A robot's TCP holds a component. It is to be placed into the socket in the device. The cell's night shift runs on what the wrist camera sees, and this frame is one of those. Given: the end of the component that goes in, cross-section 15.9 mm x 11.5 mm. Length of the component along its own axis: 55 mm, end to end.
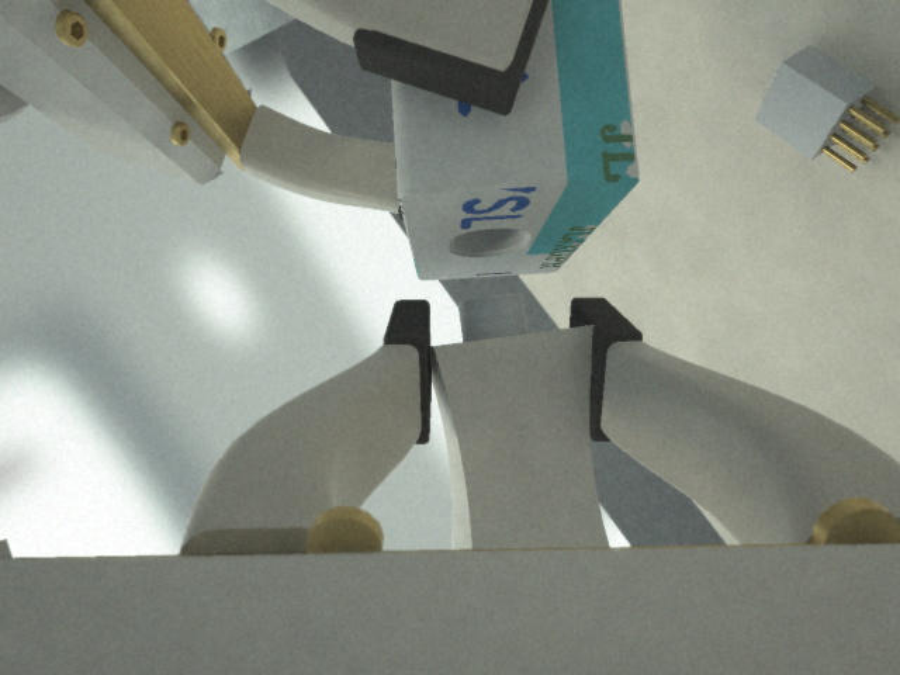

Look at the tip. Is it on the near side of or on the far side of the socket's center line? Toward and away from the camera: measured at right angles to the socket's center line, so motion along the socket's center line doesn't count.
far side

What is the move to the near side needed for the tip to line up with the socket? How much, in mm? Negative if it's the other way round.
6.7

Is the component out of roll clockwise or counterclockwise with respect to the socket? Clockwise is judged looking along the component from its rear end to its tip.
clockwise

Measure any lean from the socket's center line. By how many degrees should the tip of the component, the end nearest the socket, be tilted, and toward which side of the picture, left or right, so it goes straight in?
3° to the right

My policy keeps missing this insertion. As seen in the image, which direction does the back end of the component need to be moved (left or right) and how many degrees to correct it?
Left, 3 degrees

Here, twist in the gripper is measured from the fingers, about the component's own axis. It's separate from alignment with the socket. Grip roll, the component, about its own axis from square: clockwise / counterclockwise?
clockwise

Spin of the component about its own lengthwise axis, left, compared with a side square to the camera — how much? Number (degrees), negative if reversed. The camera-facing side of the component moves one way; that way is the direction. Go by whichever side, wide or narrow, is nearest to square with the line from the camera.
-11

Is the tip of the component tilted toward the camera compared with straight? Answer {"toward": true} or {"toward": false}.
{"toward": true}

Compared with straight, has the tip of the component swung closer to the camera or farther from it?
closer

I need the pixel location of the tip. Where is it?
(489, 298)

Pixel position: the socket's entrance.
(489, 244)

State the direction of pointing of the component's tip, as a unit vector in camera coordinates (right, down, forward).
[-0.13, -0.99, 0.01]

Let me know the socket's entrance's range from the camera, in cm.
9.8 cm

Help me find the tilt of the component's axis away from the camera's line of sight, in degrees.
86

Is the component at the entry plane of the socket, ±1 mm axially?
no

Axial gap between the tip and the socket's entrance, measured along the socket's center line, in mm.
8.6 mm

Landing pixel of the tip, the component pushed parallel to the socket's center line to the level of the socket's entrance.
(486, 253)
